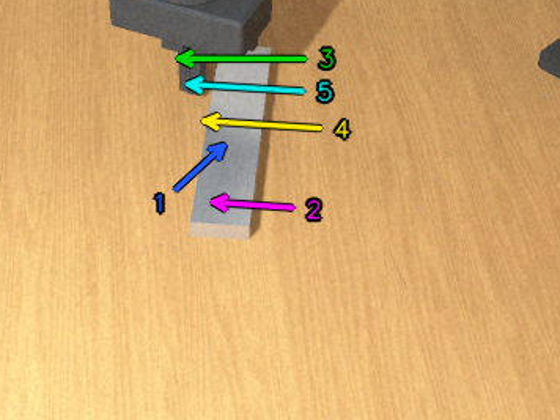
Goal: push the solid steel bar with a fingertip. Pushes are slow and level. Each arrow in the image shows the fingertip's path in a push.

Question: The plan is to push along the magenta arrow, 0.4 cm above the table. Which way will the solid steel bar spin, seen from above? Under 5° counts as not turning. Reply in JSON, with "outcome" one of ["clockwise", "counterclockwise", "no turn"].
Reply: {"outcome": "clockwise"}
